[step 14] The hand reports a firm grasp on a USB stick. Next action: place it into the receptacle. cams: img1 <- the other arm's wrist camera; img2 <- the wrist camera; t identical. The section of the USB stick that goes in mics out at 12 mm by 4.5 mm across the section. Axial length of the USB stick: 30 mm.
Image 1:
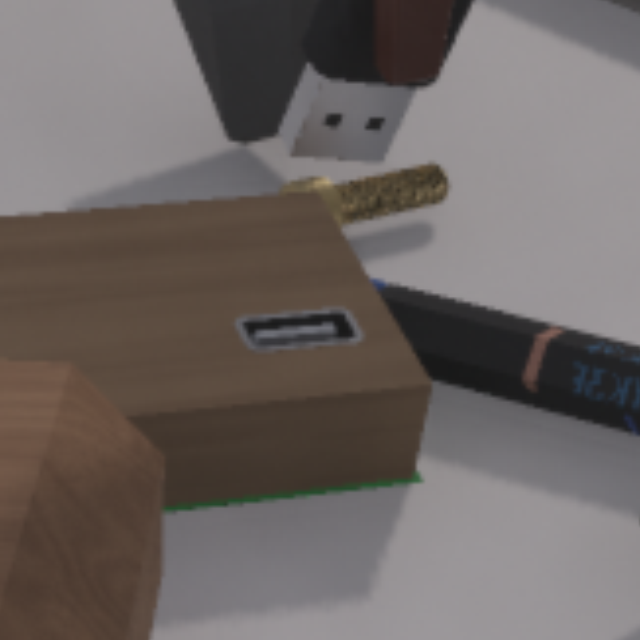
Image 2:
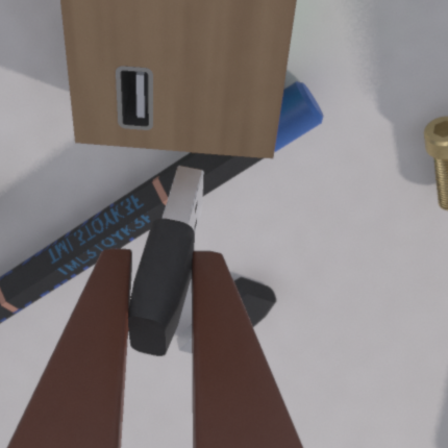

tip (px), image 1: [330, 147]
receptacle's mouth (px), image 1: [299, 330]
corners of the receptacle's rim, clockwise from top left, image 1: [240, 321], [342, 312], [357, 338], [254, 348]
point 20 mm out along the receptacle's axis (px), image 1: [323, 181]
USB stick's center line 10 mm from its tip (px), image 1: [361, 78]
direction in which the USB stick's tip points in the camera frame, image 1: [-0.35, 0.62, 0.70]
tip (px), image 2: [190, 187]
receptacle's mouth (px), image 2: [135, 99]
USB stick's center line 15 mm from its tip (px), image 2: [169, 258]
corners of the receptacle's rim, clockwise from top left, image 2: [120, 69], [148, 71], [148, 126], [122, 124]
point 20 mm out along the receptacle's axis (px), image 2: [119, 174]
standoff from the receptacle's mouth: 16 mm
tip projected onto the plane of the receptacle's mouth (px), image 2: [198, 128]
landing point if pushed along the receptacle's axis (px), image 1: [311, 265]
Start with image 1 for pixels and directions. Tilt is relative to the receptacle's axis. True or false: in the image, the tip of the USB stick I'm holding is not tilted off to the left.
False
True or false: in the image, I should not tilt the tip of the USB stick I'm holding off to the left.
True
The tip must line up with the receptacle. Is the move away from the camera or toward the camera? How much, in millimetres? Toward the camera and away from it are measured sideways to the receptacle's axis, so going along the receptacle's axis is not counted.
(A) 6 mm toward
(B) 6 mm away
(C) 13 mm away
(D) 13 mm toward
D
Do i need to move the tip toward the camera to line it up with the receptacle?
yes
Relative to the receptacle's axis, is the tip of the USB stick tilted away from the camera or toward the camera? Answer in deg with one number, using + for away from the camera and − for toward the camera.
3
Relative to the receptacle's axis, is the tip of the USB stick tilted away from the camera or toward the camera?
away
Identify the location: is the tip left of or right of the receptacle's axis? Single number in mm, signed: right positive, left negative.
0
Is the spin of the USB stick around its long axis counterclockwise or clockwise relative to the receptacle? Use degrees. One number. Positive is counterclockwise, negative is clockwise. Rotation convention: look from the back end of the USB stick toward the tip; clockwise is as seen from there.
0
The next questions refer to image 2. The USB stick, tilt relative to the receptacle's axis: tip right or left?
right
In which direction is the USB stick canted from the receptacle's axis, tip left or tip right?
right
